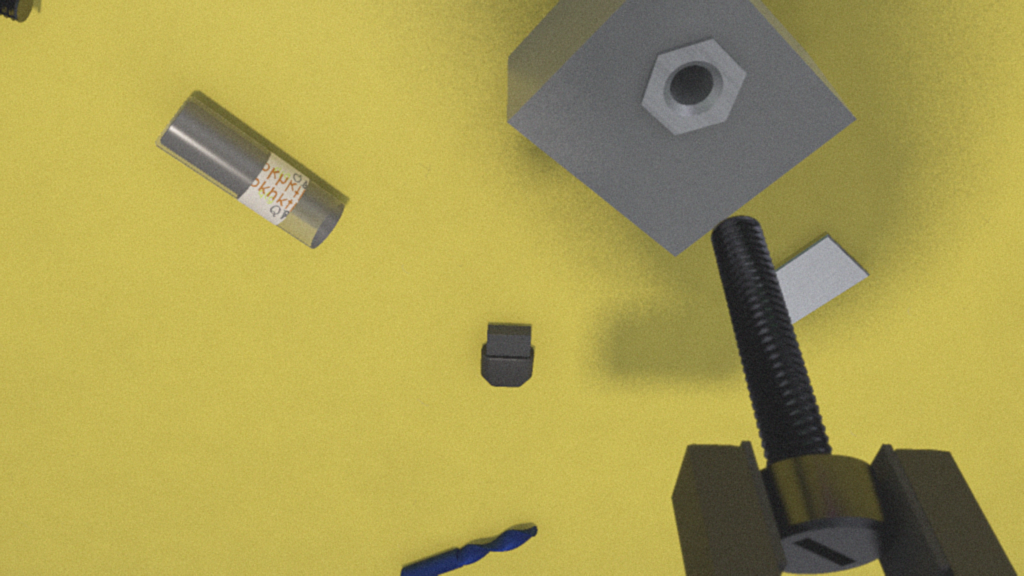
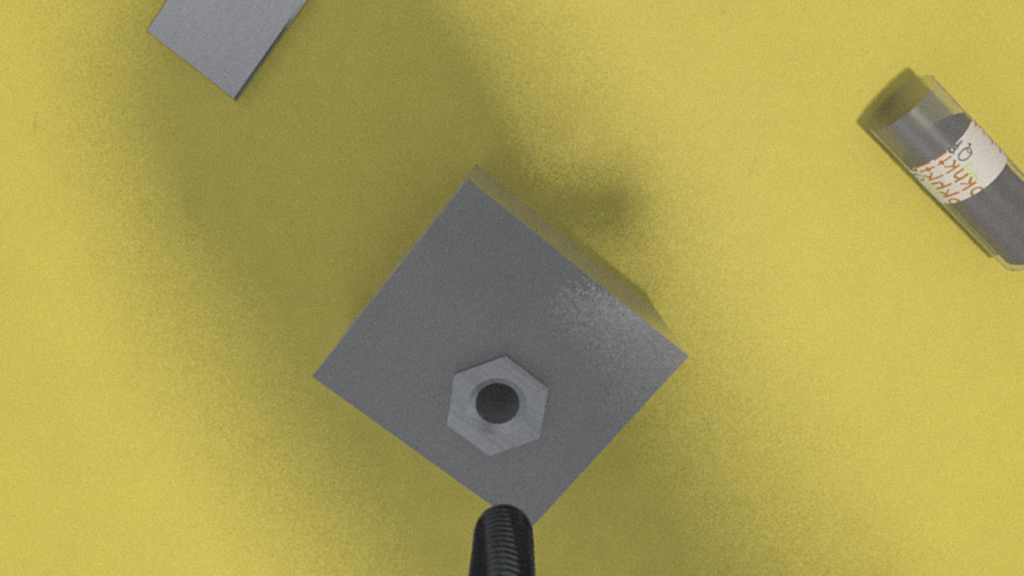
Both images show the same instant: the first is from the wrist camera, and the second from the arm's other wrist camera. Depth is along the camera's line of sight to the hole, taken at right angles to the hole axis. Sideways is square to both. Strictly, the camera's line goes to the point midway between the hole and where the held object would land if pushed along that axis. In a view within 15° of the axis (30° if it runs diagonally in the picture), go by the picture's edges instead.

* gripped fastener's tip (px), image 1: [735, 232]
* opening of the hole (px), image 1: [693, 89]
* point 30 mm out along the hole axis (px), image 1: [718, 150]
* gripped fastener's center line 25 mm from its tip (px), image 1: [764, 335]
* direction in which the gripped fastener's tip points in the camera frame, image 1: [0.00, -0.76, 0.65]
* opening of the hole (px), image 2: [497, 407]
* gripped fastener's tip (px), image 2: [503, 531]
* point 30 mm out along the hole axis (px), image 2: [495, 467]
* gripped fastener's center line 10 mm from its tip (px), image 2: [502, 559]
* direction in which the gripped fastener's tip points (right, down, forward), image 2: [0.00, -0.11, 0.99]
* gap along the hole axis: 57 mm
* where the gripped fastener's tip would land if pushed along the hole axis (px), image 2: [504, 397]
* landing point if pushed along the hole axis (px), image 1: [683, 98]

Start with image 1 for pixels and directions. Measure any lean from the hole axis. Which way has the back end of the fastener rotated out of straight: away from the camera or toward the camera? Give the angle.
Away from the camera, 7°

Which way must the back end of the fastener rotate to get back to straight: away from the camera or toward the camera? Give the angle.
Toward the camera, 7°

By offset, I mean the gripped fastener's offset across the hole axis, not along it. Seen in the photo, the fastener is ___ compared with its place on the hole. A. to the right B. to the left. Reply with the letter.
B

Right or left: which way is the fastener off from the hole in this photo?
It's off to the left.

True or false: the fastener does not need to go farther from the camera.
True

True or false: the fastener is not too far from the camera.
False

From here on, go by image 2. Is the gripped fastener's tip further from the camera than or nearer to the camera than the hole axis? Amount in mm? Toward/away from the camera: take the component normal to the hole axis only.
3 mm nearer

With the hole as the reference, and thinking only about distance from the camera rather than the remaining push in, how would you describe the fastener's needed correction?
Further from the camera
